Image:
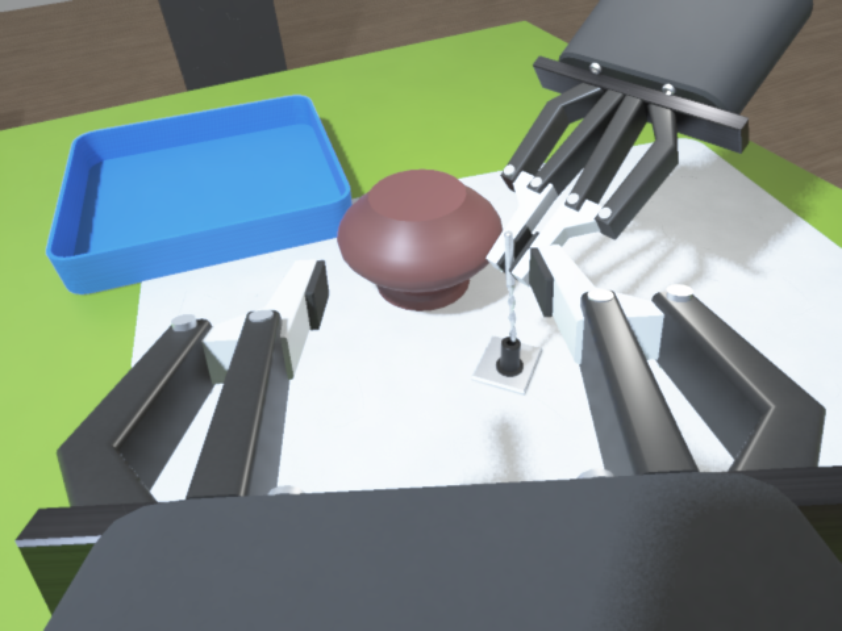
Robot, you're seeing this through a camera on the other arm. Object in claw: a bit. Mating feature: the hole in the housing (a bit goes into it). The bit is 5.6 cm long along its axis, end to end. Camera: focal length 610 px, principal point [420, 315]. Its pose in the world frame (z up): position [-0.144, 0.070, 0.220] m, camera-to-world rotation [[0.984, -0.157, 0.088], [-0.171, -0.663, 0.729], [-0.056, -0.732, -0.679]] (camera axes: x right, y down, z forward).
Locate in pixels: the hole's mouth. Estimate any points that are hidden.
[511, 342]
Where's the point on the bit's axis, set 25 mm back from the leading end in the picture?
[511, 295]
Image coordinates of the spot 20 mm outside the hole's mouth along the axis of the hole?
[513, 310]
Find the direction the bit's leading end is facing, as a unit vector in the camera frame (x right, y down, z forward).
[0.12, 0.78, 0.62]
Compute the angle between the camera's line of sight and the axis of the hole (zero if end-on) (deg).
45 degrees
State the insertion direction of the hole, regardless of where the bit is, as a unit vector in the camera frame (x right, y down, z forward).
[0.06, 0.73, 0.68]
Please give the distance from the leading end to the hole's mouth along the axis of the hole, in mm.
2.8 mm
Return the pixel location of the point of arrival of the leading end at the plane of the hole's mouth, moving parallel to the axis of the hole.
[512, 343]
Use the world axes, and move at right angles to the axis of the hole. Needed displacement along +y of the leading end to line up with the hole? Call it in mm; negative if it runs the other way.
+0.7
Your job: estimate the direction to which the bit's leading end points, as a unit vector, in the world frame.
[0.06, -0.08, -0.99]
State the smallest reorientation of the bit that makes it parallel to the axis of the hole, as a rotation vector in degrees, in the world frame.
[5, 3, 0]
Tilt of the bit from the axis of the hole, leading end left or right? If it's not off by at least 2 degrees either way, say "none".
Right
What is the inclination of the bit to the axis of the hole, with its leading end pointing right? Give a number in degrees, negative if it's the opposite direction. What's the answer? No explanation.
+5
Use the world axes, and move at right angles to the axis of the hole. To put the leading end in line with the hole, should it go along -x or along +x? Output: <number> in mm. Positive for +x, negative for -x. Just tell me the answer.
-0.6
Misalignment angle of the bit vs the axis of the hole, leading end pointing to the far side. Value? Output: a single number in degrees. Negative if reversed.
-4
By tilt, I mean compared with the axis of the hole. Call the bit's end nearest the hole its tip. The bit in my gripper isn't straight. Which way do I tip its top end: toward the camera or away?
Toward the camera.
